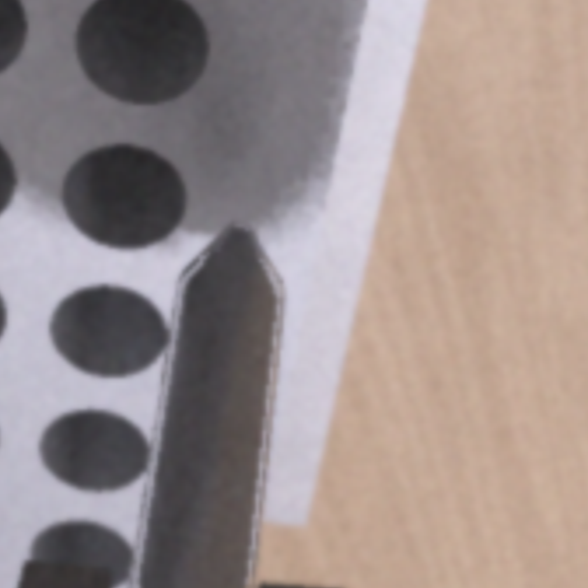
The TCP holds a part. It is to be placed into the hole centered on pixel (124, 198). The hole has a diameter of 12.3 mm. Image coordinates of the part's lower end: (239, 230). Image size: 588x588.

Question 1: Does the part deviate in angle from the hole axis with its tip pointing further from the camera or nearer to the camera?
nearer

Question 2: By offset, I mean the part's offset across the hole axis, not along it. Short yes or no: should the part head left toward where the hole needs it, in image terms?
Yes
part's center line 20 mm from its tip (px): (220, 373)
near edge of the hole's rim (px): (128, 144)
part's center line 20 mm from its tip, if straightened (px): (231, 364)
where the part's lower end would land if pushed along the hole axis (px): (240, 205)
